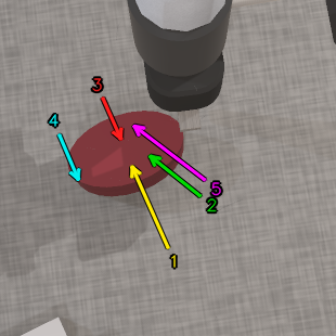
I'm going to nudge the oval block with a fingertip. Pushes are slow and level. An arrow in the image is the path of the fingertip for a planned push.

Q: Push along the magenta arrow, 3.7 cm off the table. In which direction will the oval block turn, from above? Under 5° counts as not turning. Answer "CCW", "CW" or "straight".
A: CCW
